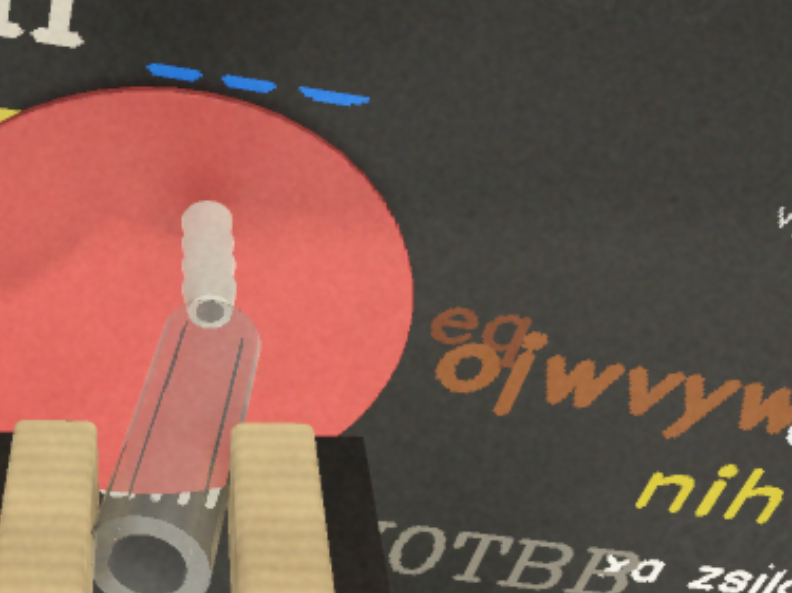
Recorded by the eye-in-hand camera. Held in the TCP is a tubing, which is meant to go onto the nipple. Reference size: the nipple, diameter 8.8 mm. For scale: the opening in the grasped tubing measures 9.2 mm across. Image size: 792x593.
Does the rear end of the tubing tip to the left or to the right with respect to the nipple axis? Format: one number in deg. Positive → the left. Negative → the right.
10
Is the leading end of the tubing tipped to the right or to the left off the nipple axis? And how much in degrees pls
Right, 10°
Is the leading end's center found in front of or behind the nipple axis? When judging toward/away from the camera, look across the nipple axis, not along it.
In front
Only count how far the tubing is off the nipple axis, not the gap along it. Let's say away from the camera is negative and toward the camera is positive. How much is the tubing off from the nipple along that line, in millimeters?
+3.7 mm
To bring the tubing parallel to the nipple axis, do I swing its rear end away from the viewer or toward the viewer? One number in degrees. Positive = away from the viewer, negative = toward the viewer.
7
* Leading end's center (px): [211, 340]
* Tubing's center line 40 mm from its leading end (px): [155, 537]
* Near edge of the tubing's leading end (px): [211, 298]
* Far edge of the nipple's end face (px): [210, 328]
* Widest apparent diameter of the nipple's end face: 44 px
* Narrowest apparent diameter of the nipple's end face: 34 px
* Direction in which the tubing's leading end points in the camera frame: [0.19, -0.44, 0.88]
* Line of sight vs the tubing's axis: 36°
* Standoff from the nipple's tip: 1.06 cm
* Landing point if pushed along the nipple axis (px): [210, 293]
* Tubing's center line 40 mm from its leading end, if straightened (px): [219, 571]
